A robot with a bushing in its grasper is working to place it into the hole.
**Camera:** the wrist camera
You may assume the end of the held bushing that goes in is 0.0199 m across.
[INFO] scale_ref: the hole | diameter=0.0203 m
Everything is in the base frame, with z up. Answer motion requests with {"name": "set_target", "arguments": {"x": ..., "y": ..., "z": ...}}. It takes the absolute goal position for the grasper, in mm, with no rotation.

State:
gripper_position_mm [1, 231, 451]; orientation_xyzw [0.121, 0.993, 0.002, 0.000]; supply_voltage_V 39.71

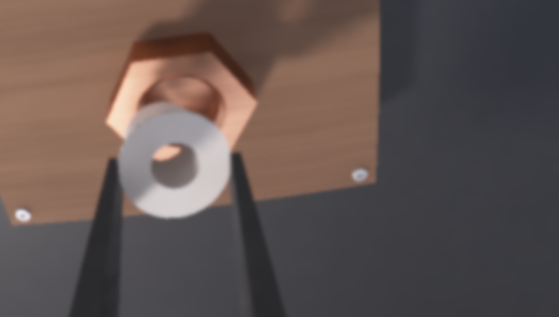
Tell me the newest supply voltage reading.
39.71 V

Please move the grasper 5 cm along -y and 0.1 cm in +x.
{"name": "set_target", "arguments": {"x": 2, "y": 181, "z": 451}}

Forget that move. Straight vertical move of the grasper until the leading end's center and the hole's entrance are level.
{"name": "set_target", "arguments": {"x": 1, "y": 231, "z": 446}}
